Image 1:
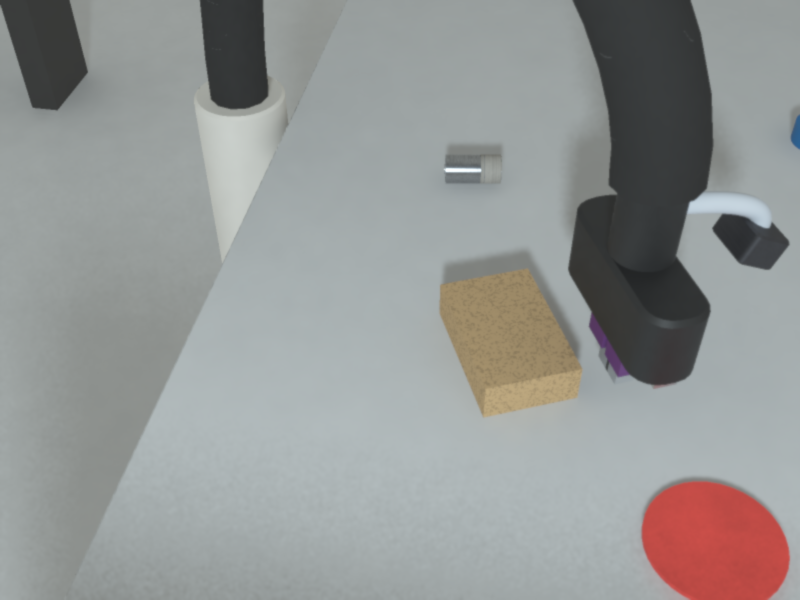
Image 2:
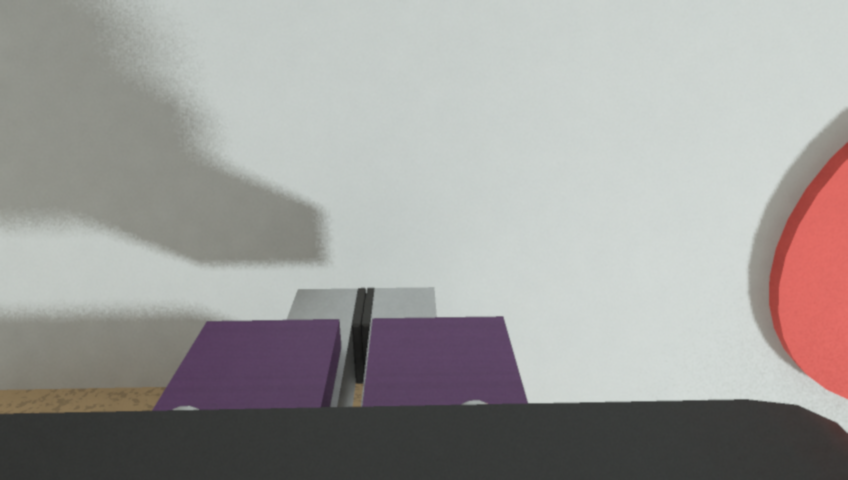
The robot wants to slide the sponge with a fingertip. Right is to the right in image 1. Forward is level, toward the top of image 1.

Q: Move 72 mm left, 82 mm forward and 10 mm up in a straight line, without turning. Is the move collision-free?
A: No
